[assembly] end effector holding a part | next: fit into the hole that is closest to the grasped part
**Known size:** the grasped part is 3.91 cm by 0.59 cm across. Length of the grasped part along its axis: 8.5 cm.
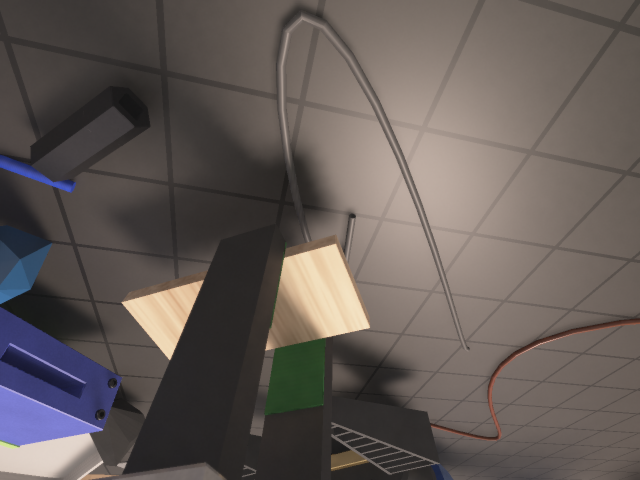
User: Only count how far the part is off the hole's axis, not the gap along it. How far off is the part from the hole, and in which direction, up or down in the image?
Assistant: 5.8 mm up

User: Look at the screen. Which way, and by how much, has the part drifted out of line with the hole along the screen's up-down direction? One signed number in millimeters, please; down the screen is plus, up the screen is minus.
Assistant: -5.8 mm

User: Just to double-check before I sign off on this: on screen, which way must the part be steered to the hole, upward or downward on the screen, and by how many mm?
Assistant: Downward, 5.8 mm

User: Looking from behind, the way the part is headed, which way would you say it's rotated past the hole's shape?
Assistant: Clockwise.

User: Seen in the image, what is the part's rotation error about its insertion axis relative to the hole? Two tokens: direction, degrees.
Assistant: clockwise 13

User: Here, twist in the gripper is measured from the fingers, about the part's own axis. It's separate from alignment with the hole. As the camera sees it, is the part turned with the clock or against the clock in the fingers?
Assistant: with

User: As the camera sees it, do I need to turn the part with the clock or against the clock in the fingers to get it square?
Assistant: against

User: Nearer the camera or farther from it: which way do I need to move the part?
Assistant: Farther from it.

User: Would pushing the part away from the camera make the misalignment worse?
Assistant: No

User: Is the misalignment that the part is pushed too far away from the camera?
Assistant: No
